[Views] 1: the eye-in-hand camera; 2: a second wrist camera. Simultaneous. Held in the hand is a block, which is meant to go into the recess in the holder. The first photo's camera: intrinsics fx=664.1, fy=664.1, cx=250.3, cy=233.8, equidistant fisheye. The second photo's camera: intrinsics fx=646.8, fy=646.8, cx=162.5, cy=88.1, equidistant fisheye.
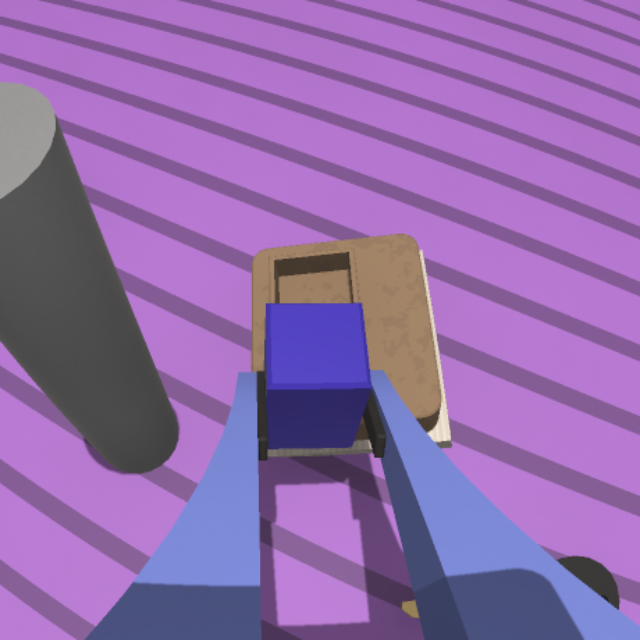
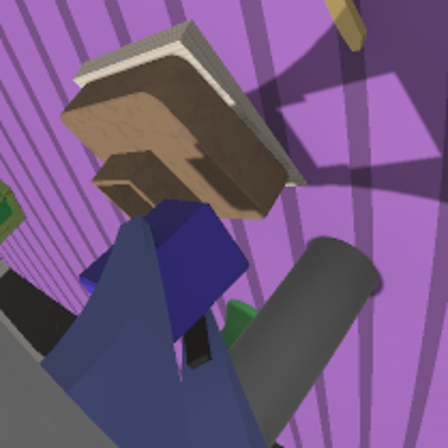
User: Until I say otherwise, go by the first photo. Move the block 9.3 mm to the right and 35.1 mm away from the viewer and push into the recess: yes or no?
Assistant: No. Swing the block's rear end 12° to the left and 2° toward the viewer, pivoting on its tip. Then make that move, and push it straight in.
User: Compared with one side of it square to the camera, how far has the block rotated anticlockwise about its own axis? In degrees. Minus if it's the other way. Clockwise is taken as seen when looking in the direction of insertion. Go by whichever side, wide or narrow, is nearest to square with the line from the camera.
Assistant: 11
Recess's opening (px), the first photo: [313, 288]
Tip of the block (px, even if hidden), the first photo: [306, 411]
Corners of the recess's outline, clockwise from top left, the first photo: [274, 260], [348, 251], [355, 318], [275, 326]
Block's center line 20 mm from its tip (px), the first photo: [313, 370]
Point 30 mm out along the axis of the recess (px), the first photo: [298, 220]
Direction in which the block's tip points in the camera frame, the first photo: [0.00, 0.66, 0.75]
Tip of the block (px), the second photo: [208, 229]
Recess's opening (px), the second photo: [135, 207]
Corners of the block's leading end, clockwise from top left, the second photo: [170, 199], [209, 203], [248, 260], [207, 252]
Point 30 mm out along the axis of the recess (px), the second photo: [75, 290]
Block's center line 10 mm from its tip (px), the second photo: [180, 256]
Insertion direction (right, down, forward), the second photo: [0.54, -0.70, 0.46]
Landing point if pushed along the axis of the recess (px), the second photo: [216, 217]
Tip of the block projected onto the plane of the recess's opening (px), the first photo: [308, 416]
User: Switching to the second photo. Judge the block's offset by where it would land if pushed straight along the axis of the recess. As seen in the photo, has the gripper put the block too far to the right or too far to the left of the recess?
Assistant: It has put it too far to the right.
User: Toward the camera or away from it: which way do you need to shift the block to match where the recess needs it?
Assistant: Away
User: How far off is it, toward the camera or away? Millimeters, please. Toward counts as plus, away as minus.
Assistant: +30.9 mm
